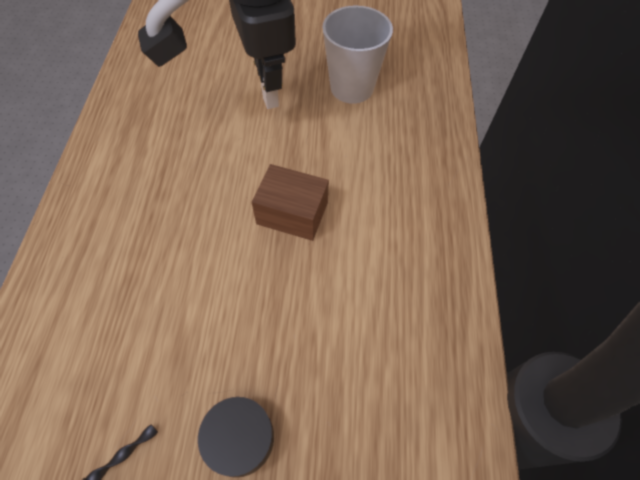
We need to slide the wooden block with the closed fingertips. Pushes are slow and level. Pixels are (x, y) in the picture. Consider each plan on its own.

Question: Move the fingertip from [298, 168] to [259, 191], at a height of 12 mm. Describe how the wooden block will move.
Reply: It slides, and turns counterclockwise by about 40° (seen from above).

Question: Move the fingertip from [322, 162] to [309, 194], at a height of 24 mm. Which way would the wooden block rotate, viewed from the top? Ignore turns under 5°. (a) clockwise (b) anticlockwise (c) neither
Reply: a

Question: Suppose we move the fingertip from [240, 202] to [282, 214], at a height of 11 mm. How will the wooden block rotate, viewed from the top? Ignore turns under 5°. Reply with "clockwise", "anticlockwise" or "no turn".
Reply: anticlockwise

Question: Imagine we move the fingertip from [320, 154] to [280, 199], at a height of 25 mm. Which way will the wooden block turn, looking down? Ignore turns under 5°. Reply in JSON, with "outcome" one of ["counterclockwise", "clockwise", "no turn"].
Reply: {"outcome": "counterclockwise"}

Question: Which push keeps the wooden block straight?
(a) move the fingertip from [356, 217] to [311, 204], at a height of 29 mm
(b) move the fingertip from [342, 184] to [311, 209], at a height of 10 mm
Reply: (a)

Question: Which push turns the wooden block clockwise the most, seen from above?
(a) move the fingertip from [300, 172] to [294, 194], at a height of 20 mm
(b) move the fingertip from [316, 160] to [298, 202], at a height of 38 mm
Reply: (b)
